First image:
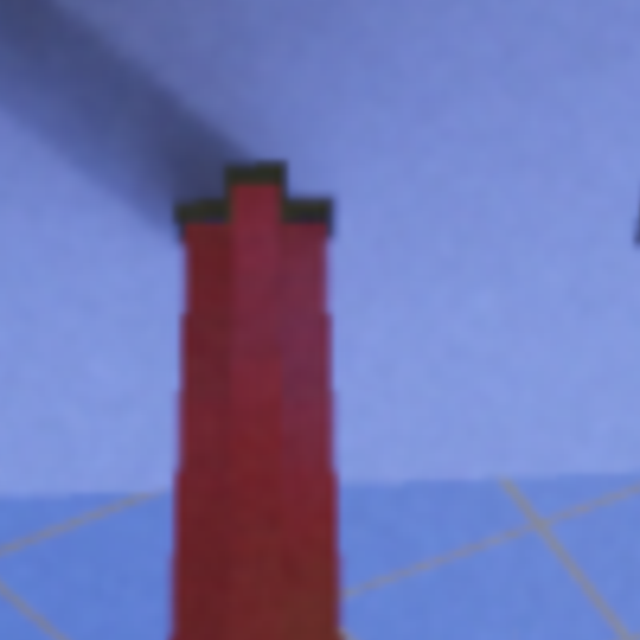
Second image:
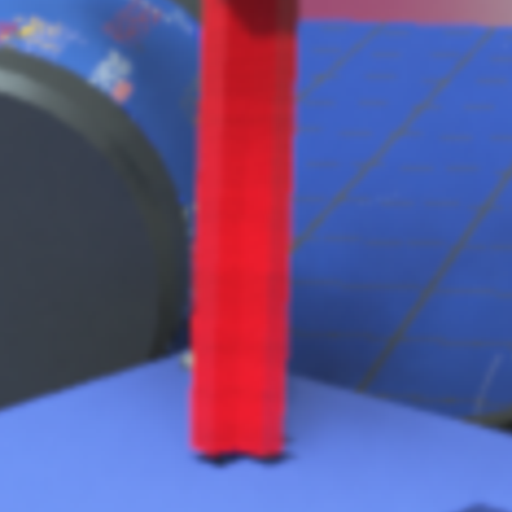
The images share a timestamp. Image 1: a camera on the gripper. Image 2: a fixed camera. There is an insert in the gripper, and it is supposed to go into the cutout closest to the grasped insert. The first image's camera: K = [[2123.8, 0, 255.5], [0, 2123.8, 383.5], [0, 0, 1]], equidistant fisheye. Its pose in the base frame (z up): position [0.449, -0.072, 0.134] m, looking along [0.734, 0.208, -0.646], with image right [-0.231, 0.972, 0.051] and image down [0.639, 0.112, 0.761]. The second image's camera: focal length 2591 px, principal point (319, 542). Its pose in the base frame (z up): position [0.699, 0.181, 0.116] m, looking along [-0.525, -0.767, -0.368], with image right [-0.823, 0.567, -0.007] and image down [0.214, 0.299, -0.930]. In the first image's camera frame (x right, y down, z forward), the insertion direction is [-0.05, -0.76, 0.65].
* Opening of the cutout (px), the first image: (255, 220)
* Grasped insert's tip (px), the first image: (256, 242)
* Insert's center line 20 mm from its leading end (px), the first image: (256, 426)
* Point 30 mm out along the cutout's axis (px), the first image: (278, 547)
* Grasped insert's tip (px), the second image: (235, 444)
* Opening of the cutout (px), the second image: (244, 449)
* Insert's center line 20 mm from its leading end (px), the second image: (242, 258)
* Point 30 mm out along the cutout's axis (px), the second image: (239, 175)
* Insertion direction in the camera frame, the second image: [0.01, 0.93, 0.37]
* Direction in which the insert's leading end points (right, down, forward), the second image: [-0.04, 0.97, 0.24]
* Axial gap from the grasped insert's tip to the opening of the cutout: 0.9 mm
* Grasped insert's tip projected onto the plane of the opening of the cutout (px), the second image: (235, 452)
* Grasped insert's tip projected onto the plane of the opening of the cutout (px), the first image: (255, 233)
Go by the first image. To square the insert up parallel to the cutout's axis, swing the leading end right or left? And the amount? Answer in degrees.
3° left
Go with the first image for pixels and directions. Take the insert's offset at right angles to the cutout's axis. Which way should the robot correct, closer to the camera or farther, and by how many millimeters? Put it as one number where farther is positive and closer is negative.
-1.4 mm
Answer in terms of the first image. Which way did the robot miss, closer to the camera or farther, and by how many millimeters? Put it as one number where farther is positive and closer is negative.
+1.4 mm
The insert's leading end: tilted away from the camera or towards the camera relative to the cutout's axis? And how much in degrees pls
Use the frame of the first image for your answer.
8° away
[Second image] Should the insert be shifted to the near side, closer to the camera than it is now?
No
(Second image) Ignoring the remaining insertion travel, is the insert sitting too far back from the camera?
No.
